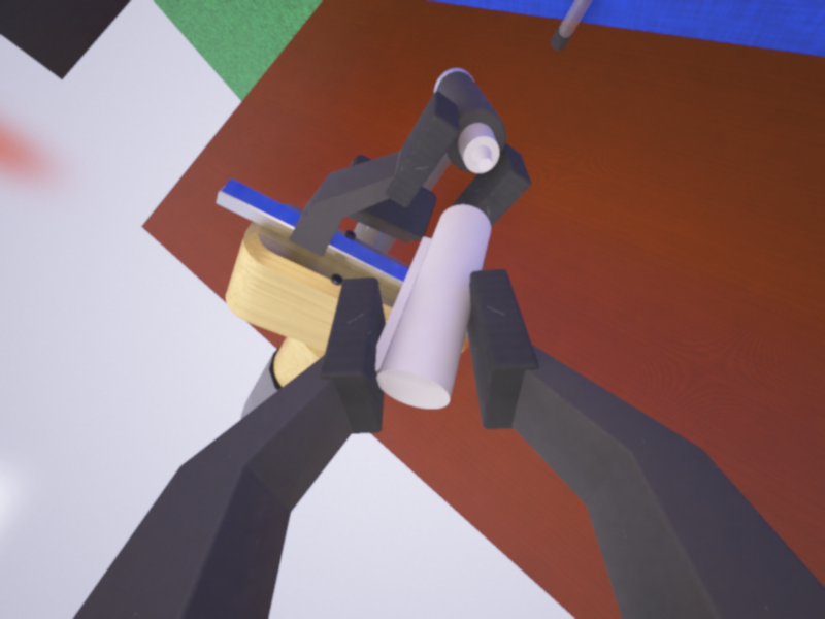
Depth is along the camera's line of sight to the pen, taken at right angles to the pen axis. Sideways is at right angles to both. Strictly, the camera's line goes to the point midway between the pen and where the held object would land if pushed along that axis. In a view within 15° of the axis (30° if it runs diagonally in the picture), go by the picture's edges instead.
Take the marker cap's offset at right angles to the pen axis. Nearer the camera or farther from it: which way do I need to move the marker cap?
Nearer the camera.
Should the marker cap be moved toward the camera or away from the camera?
toward the camera
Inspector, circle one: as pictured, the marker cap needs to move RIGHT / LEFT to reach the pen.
Right
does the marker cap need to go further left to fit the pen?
no
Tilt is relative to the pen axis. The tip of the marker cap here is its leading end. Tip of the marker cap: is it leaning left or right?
Right.
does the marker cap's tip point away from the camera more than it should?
no
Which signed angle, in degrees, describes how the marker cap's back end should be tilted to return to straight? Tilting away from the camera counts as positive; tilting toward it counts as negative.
-2°
